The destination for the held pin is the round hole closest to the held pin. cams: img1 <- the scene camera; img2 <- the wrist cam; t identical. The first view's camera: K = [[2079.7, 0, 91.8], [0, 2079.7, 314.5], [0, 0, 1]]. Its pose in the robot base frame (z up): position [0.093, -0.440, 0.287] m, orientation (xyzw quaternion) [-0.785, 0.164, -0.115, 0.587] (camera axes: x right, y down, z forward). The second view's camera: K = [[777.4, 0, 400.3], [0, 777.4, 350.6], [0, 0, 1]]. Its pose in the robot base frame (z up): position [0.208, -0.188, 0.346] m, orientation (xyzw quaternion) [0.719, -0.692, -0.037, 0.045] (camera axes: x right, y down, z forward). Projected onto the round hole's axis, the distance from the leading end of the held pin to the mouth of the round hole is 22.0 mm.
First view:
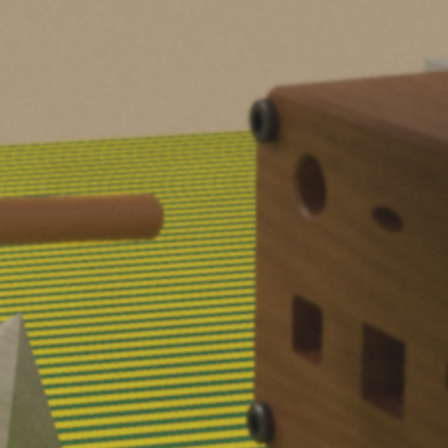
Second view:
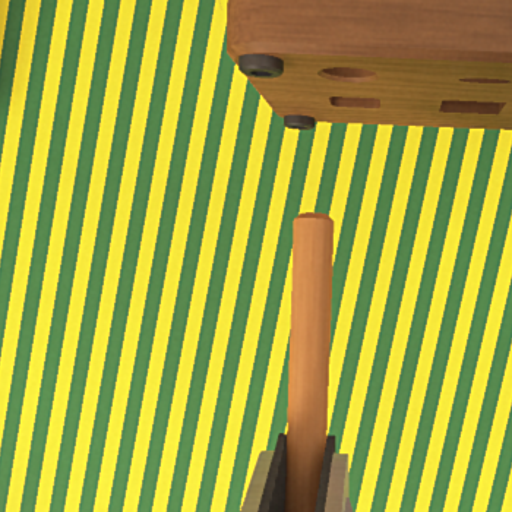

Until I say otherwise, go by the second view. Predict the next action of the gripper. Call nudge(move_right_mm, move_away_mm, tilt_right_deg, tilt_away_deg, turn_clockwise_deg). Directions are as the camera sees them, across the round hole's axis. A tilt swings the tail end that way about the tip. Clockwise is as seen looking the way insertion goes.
nudge(5.0, -3.7, 0, 4, 0)
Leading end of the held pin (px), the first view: (157, 216)
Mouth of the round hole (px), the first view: (309, 186)
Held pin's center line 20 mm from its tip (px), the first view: (28, 220)
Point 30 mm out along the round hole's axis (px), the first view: (121, 208)
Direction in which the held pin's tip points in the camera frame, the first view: [0.92, -0.05, 0.40]
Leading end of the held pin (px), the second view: (314, 214)
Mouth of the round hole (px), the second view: (348, 75)
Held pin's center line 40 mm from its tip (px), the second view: (306, 452)
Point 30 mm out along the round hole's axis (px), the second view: (342, 264)
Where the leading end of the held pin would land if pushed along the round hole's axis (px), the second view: (317, 78)
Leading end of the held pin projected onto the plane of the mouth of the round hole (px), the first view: (292, 200)
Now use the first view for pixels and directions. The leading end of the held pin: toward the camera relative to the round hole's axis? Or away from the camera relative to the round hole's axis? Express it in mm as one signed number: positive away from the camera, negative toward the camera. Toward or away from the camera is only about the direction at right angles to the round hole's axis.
5.9
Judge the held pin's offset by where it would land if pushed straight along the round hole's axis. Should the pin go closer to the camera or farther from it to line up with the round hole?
Closer
